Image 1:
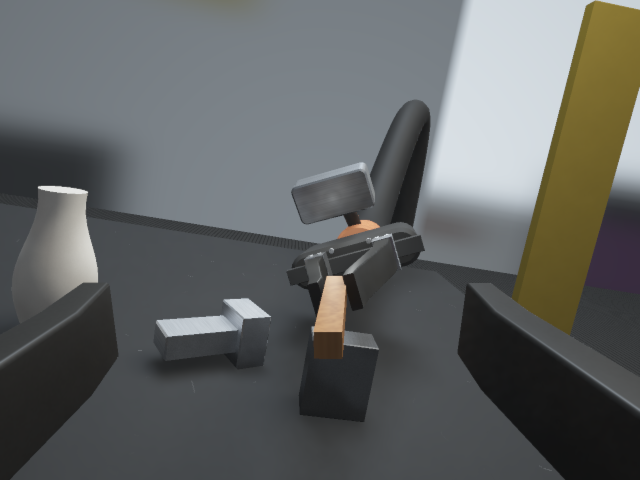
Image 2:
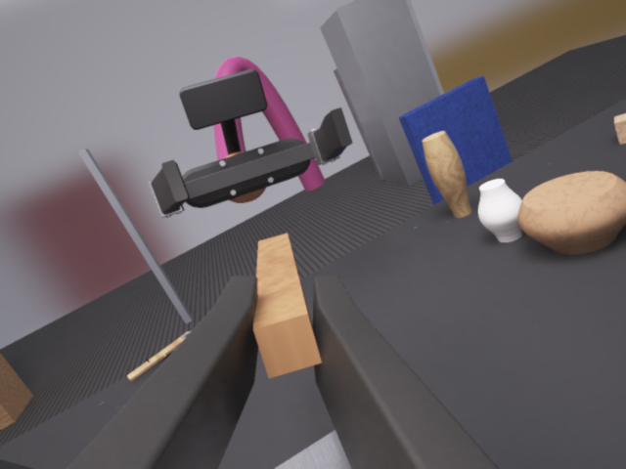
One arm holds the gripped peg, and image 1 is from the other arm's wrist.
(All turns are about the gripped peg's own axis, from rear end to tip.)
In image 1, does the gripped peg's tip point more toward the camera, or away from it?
Toward

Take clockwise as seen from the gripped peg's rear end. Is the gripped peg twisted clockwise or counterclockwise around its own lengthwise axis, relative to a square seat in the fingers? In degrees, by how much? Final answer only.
Counterclockwise, 15.8°

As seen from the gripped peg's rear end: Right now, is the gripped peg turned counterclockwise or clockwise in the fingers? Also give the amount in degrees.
Counterclockwise, 15.8°
